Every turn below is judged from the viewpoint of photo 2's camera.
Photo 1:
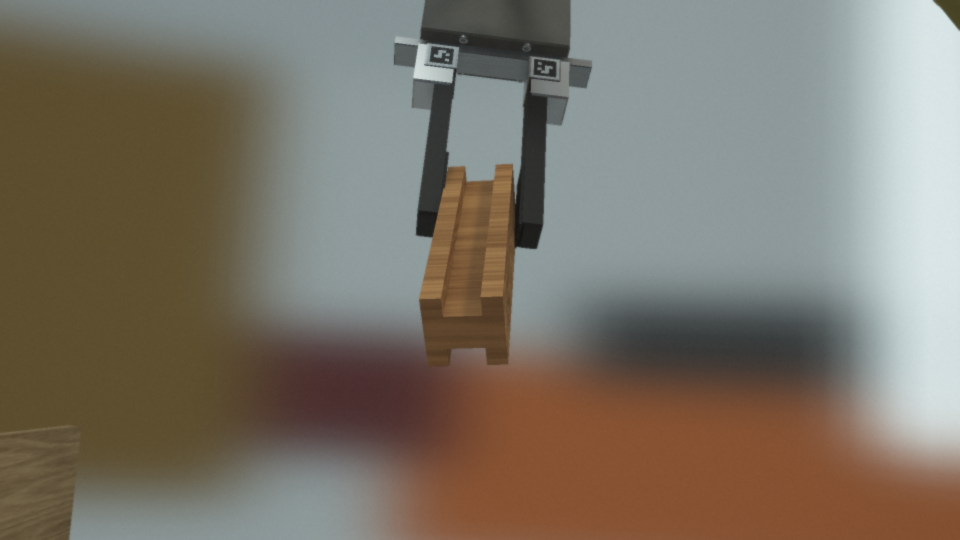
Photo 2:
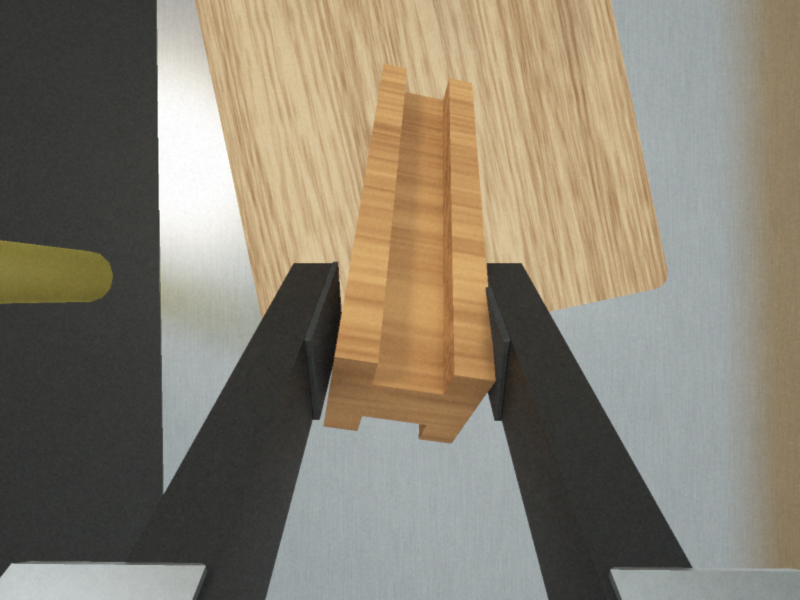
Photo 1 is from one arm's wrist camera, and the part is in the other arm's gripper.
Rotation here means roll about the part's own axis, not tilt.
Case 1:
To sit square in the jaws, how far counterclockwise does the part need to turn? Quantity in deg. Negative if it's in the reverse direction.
11.6
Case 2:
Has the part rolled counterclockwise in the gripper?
No
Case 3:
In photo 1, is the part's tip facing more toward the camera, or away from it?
Toward
